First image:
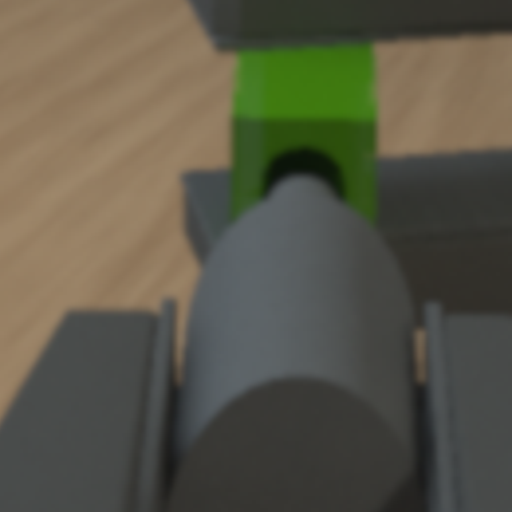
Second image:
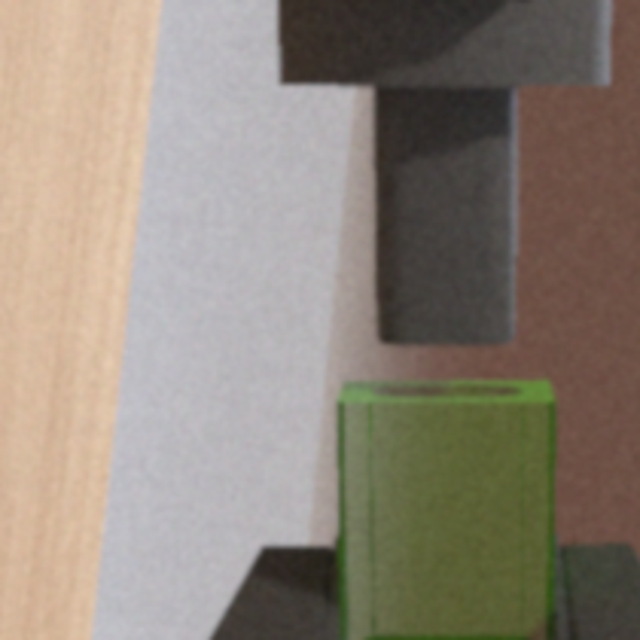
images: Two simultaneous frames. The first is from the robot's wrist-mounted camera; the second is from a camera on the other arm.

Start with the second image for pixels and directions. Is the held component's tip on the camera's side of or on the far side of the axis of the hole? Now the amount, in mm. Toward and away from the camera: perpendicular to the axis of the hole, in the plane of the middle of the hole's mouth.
0.0 mm
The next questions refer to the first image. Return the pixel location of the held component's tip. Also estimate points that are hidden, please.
(302, 240)
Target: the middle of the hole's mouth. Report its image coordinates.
(302, 219)
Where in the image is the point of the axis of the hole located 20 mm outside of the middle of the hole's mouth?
(300, 354)
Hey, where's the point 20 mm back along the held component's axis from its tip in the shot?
(299, 380)
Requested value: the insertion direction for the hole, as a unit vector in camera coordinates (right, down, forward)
[-0.03, -0.39, 0.92]
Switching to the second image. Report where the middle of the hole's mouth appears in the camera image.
(446, 391)
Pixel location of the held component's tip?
(445, 341)
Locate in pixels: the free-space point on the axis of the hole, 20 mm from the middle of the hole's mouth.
(444, 101)
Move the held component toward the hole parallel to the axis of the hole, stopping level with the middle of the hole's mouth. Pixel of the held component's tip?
(446, 391)
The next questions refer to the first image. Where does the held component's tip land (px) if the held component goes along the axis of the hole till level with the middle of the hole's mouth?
(302, 219)
